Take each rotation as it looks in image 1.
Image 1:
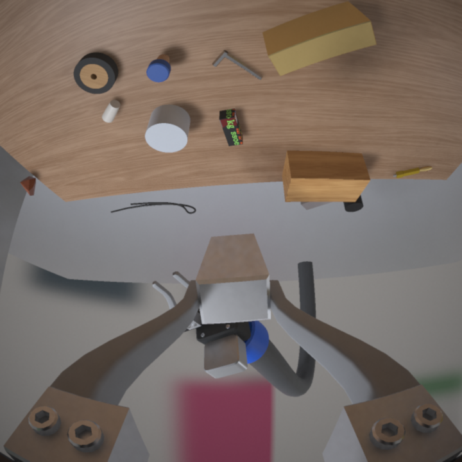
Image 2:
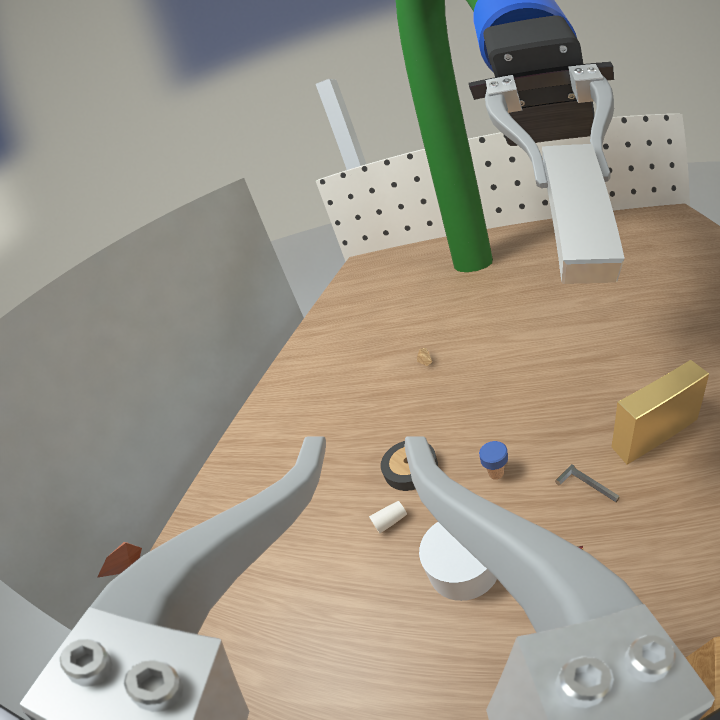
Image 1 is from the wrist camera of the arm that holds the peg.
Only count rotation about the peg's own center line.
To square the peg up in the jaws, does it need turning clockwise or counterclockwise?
Clockwise
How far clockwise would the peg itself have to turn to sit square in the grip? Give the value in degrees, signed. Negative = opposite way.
+4.7
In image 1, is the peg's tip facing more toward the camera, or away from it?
Away
